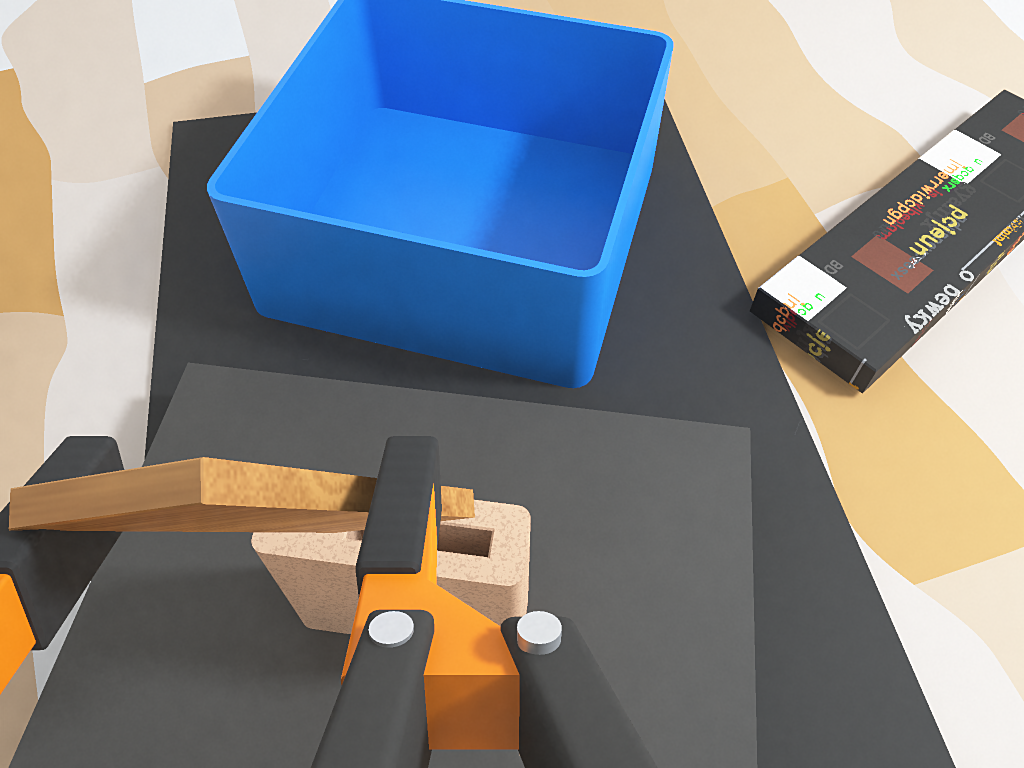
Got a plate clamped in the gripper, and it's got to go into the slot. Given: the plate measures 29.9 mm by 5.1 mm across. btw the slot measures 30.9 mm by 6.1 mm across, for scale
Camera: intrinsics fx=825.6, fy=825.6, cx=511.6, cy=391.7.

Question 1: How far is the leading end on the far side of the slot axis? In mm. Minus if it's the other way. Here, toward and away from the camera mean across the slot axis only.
-5.2

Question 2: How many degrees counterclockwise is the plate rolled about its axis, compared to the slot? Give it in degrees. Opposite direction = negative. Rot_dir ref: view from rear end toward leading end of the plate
8

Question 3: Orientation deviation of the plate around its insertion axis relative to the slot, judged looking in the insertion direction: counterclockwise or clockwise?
counterclockwise

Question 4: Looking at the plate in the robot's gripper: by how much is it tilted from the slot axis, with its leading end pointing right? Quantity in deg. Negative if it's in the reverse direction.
28

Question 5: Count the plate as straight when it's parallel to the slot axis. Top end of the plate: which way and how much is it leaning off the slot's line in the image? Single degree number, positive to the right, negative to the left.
-28°

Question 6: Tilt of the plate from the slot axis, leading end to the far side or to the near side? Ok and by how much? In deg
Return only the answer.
far side, 16°

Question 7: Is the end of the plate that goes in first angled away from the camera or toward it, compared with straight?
away

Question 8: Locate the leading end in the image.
[403, 511]

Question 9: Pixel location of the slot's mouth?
[418, 533]

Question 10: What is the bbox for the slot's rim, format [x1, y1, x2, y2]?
[345, 511, 492, 556]

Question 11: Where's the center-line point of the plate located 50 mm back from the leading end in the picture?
[212, 501]

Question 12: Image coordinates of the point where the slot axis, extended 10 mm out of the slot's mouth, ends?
[414, 513]

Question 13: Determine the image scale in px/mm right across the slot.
4.7

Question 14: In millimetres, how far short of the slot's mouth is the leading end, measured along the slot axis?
22.4 mm

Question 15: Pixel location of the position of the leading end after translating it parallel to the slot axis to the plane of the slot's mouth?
[415, 558]

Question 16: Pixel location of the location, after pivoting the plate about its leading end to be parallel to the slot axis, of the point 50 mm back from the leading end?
[361, 354]

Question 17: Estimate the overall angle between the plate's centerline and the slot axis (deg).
32°
